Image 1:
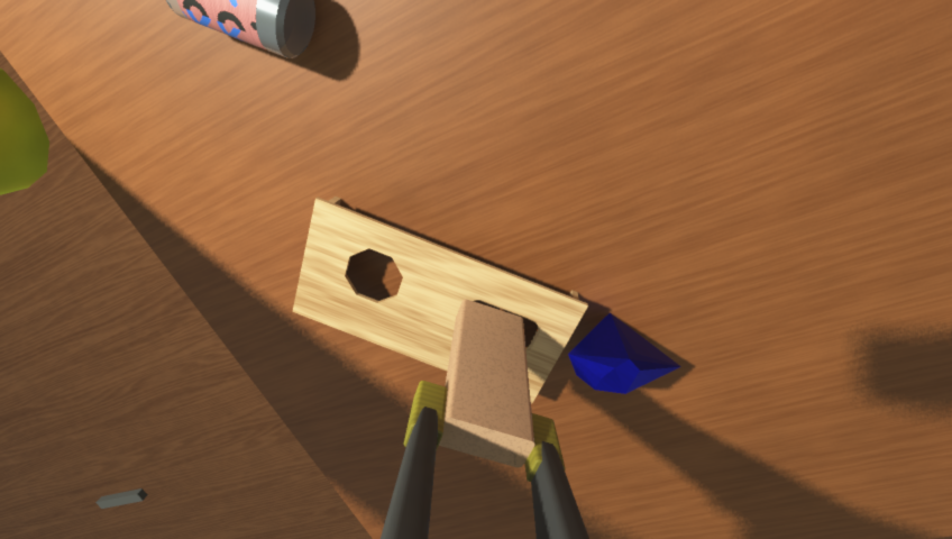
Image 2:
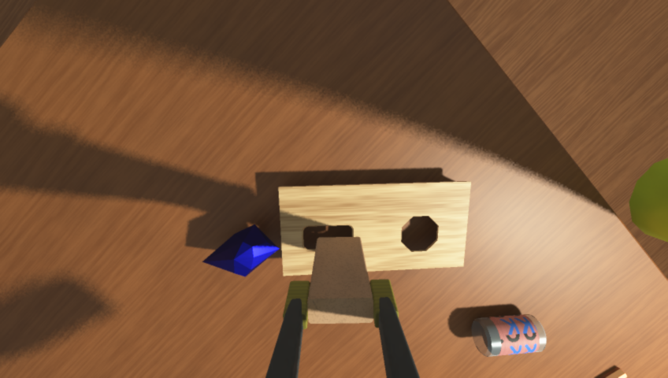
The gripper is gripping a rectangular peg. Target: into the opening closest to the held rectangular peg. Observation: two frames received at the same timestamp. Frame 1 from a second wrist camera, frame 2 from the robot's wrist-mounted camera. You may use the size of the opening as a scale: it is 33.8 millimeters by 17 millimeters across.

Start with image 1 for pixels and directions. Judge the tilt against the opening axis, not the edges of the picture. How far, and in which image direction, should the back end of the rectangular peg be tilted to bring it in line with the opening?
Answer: 5° to the left
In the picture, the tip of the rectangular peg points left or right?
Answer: left
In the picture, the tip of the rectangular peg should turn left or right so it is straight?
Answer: right
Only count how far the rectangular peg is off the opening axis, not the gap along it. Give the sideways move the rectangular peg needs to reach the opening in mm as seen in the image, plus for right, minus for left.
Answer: +6 mm
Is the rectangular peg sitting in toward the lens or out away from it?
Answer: in
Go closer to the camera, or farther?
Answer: Farther.
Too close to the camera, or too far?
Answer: Too close.
